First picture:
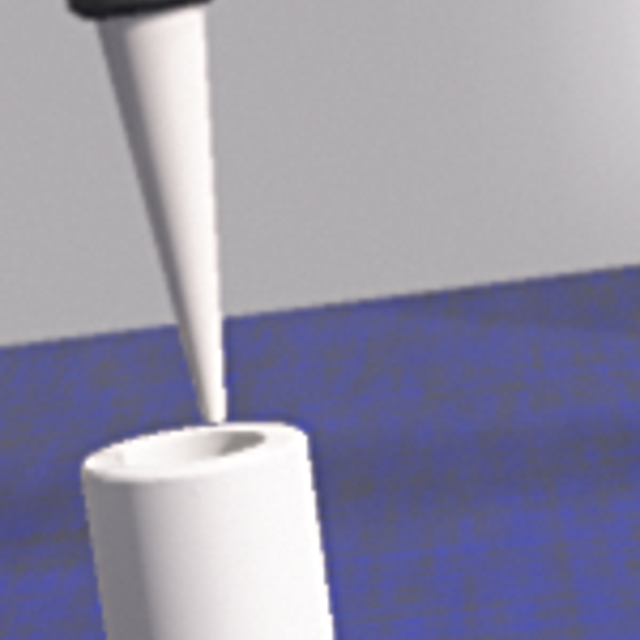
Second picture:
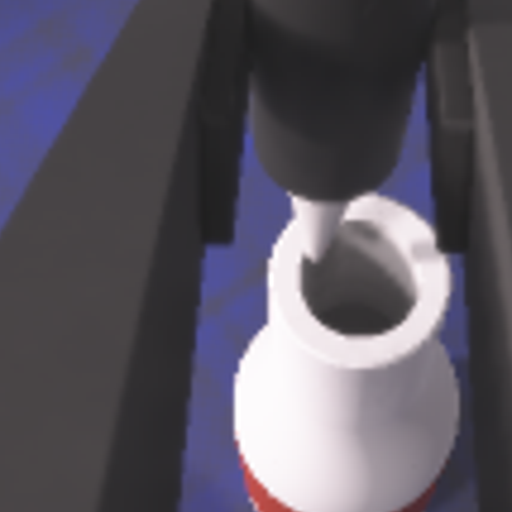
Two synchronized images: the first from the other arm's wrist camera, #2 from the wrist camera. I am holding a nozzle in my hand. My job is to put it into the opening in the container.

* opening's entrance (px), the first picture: (192, 447)
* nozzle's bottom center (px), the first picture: (214, 420)
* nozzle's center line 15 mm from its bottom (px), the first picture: (180, 216)
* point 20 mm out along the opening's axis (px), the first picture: (152, 179)
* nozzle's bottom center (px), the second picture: (315, 252)
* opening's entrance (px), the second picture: (360, 278)
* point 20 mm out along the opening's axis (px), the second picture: (368, 209)
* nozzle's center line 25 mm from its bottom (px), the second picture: (325, 157)
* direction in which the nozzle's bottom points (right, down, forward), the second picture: [-0.10, 0.42, 0.90]
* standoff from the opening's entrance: 2.5 mm
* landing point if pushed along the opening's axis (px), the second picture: (315, 260)
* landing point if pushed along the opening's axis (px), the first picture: (218, 454)
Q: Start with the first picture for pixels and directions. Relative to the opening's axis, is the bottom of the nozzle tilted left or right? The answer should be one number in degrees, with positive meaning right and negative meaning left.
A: 1
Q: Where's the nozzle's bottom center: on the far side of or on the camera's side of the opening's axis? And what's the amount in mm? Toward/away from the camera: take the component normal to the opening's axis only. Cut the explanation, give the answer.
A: 4.0 mm to the camera's side
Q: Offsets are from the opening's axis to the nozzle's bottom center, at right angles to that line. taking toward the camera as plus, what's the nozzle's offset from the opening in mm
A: +4.0 mm
